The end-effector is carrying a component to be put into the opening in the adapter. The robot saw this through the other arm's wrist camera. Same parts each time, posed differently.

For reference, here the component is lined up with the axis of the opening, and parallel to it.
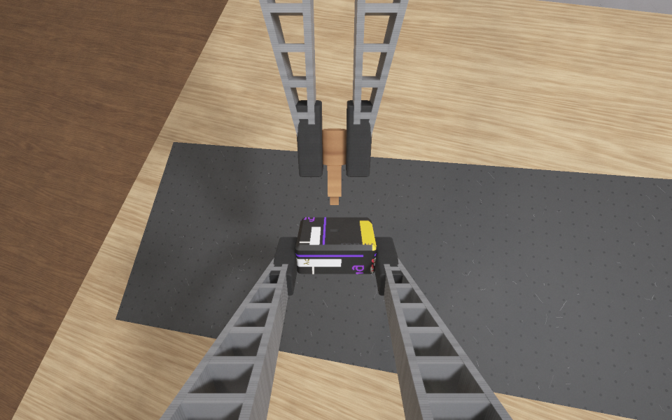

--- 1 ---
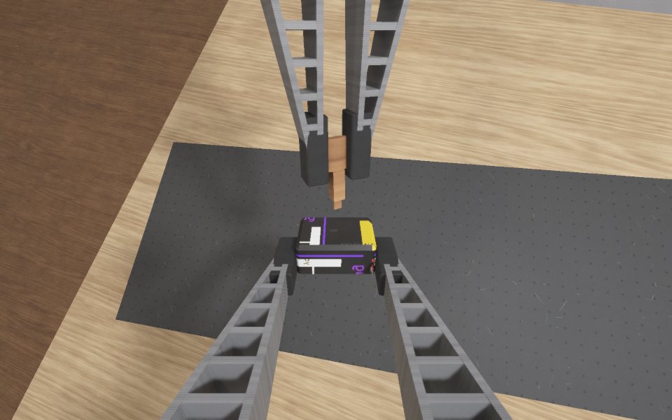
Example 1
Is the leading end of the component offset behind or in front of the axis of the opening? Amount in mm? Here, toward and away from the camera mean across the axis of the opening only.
4.8 mm behind
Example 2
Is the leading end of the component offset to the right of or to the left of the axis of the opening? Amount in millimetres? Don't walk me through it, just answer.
1.3 mm right
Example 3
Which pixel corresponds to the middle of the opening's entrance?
(334, 230)
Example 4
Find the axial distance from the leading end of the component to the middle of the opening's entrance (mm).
10.1

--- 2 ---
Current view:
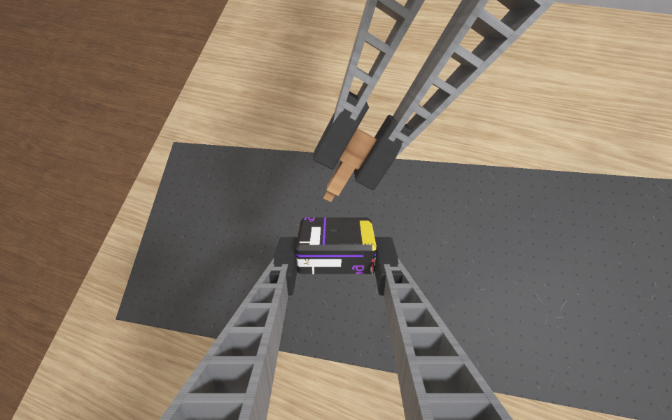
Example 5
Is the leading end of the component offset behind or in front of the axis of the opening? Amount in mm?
0.0 mm
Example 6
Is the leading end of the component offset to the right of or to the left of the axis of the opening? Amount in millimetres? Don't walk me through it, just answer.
3.4 mm left
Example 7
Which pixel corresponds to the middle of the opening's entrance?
(334, 230)
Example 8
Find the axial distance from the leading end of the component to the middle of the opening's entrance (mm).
17.5

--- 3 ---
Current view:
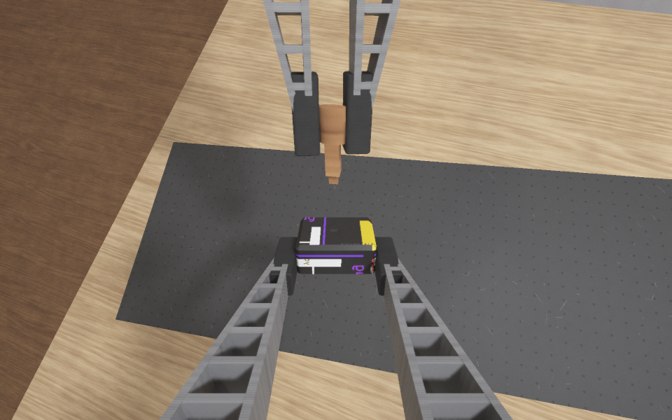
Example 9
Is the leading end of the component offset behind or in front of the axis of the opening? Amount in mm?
1.3 mm in front
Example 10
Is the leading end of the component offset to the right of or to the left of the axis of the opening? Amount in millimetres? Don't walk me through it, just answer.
0.4 mm left
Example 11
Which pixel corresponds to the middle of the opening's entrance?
(334, 230)
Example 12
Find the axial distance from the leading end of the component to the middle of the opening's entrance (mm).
26.5

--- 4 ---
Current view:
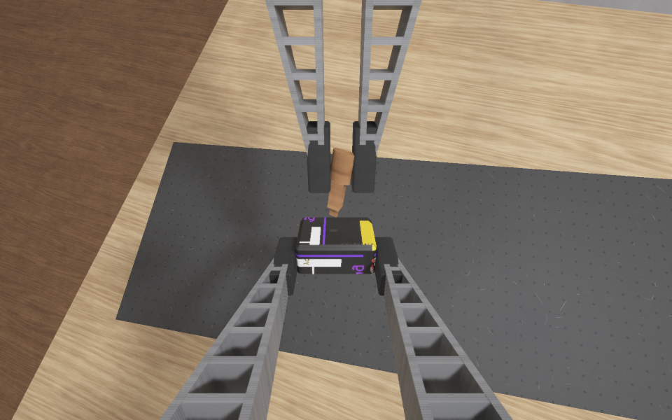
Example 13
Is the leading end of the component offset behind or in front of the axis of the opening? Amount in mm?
5.6 mm behind
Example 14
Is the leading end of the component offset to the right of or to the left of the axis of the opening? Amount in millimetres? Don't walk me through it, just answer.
0.6 mm left
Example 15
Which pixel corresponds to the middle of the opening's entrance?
(334, 230)
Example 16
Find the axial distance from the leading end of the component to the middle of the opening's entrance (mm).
5.5

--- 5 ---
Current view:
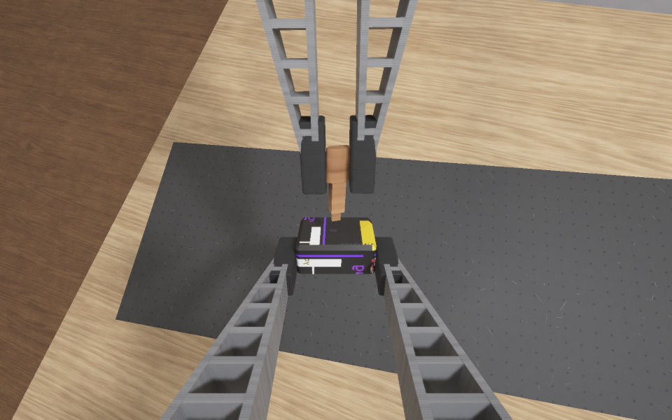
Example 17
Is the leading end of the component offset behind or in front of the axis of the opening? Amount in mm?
6.8 mm in front
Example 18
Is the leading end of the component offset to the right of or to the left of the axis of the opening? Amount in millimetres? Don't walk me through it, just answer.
0.6 mm right
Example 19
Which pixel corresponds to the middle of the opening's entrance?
(334, 230)
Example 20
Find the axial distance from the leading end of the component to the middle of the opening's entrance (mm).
10.3

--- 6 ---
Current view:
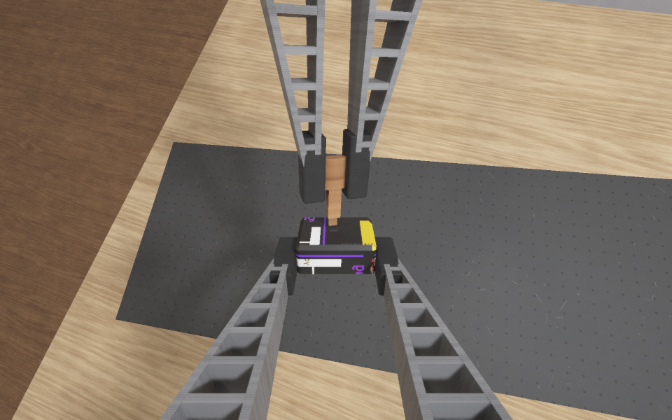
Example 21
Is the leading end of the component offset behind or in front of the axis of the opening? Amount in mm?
2.2 mm behind
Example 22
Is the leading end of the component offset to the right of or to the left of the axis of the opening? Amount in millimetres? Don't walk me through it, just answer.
1.0 mm left
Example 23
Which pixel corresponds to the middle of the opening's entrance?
(334, 230)
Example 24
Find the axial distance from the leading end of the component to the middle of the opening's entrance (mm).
2.0
